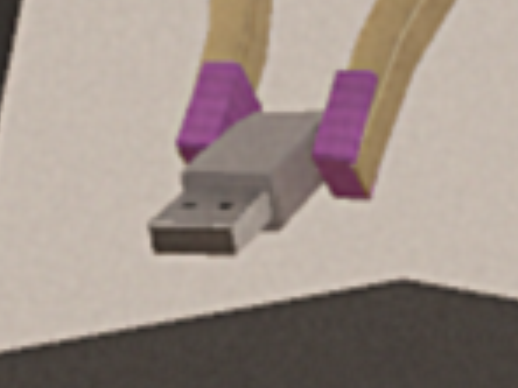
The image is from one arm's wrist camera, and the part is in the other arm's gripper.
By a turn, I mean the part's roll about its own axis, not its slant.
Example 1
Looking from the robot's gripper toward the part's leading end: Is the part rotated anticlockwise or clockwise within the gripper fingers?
Clockwise
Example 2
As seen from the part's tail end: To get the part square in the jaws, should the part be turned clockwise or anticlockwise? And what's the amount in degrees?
4.9 deg anticlockwise
